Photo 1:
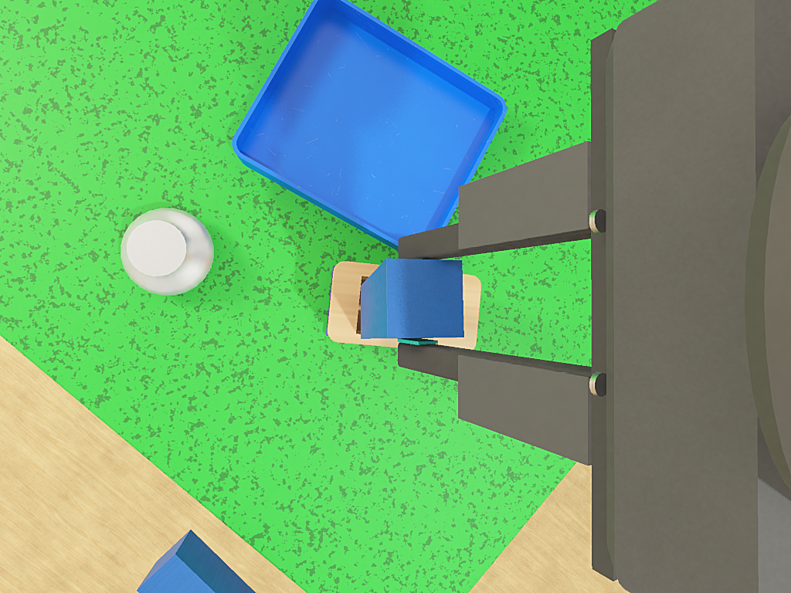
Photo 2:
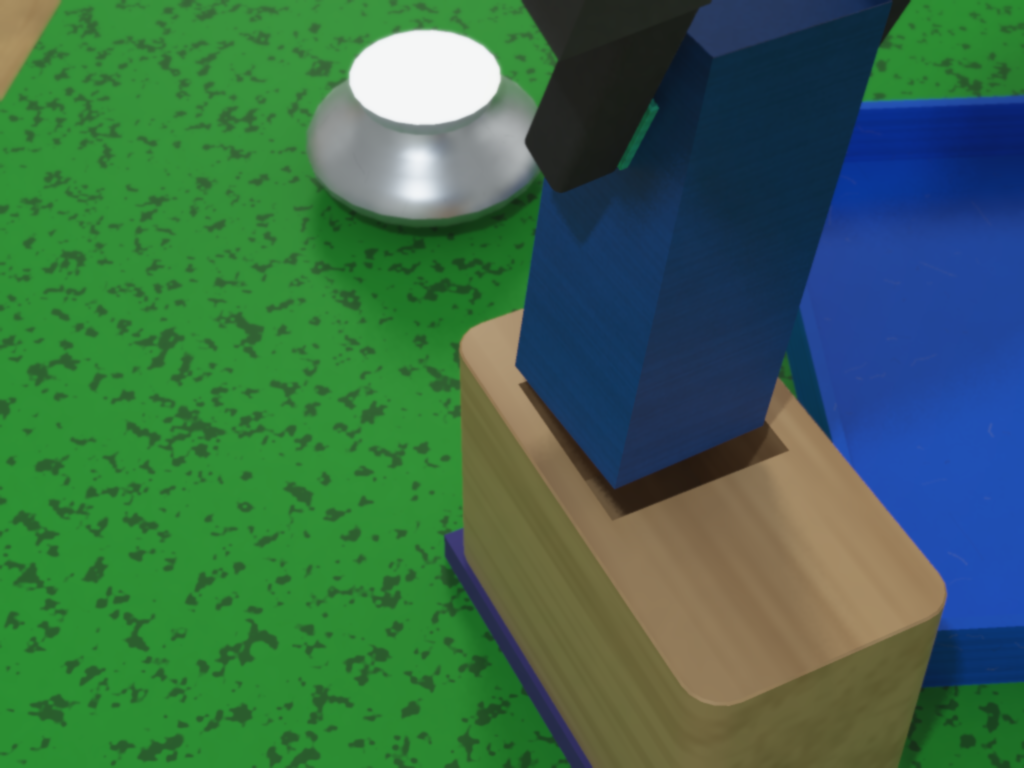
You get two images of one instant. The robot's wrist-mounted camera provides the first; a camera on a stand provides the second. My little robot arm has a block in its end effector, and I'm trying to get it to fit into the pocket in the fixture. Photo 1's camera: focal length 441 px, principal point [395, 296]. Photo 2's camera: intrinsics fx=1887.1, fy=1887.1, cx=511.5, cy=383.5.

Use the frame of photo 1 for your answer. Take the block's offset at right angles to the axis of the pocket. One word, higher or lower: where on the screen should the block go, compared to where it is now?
higher
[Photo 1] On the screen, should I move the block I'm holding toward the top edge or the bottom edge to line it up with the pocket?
top
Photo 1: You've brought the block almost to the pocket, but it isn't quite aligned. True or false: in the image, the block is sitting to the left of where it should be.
True
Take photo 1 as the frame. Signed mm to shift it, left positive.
-0.9 mm
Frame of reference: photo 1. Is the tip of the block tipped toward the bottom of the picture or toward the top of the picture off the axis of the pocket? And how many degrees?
5° down
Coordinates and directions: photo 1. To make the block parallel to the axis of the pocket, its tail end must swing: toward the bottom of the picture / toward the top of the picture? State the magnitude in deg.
5° down
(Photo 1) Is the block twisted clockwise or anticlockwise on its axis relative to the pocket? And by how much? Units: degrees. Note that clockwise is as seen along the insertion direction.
5° anticlockwise
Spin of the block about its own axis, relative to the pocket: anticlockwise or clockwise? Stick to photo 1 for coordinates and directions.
Anticlockwise
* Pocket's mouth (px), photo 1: [387, 307]
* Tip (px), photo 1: [387, 312]
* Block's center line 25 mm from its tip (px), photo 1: [396, 308]
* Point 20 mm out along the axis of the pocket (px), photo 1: [392, 308]
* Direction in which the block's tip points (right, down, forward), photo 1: [-0.19, 0.10, 0.98]
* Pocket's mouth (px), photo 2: [651, 416]
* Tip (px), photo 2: [638, 396]
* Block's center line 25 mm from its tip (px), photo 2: [664, 280]
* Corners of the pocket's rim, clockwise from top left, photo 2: [518, 384], [687, 322], [789, 450], [612, 520]
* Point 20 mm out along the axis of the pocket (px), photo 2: [659, 327]
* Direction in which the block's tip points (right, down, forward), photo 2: [-0.11, 0.68, 0.73]
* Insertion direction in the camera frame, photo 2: [-0.01, 0.68, 0.73]
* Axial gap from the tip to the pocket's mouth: 5.3 mm
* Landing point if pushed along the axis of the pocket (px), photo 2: [636, 418]
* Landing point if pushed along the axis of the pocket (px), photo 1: [385, 311]
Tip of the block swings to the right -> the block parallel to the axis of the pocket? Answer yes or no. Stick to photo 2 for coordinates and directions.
Yes
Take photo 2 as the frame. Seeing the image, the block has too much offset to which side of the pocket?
The left
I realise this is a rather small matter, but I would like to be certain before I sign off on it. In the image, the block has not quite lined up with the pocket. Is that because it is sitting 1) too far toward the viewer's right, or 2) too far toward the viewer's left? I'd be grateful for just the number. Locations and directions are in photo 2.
2
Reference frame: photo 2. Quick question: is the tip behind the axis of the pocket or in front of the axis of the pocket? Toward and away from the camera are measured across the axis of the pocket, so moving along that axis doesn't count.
In front
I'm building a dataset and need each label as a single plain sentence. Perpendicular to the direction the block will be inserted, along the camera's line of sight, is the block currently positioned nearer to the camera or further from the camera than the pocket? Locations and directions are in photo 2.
It is positioned nearer to the camera.
